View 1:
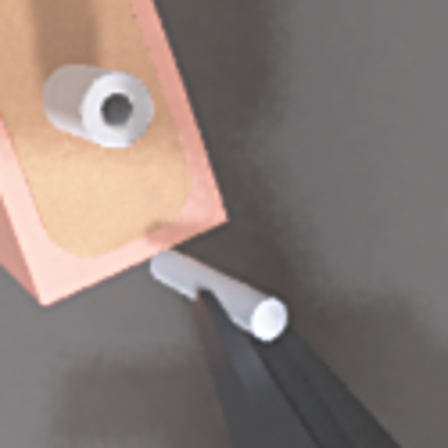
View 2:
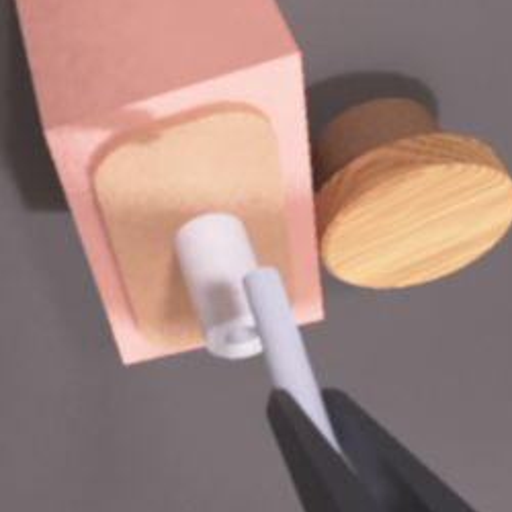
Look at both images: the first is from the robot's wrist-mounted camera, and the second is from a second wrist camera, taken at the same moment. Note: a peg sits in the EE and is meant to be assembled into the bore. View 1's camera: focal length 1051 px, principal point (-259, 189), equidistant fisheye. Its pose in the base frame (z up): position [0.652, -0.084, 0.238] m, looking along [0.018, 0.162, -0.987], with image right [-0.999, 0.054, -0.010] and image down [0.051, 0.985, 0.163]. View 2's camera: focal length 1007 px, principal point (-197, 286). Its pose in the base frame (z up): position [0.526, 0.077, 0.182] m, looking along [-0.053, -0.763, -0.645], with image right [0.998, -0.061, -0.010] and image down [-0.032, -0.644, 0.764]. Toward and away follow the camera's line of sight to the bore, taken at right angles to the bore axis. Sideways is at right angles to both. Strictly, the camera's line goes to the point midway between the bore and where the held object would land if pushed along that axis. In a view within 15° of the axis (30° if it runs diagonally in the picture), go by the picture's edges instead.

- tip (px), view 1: (164, 264)
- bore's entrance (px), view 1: (117, 109)
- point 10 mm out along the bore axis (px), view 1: (139, 115)
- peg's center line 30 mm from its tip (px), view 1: (248, 308)
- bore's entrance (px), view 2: (243, 338)
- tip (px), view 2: (260, 278)
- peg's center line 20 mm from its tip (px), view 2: (296, 389)
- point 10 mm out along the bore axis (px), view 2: (259, 385)
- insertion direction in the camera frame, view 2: [0.01, -0.76, 0.64]
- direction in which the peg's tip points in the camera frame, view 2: [0.03, -0.78, 0.62]
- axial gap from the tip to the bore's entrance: 7 mm
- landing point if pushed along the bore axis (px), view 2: (247, 243)
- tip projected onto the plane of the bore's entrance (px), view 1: (149, 254)
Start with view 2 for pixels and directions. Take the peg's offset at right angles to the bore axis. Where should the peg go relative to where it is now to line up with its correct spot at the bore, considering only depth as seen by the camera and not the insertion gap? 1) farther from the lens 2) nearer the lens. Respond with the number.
1
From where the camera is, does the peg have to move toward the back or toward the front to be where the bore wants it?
back
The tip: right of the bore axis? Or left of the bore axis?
right
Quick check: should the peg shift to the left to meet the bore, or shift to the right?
It should shift to the left.
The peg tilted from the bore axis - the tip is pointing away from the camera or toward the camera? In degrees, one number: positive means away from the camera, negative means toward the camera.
-1
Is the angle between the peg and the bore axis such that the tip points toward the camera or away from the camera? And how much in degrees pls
toward, 1°
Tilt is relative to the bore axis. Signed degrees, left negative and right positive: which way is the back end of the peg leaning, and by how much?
-2°
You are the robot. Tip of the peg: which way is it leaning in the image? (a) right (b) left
a
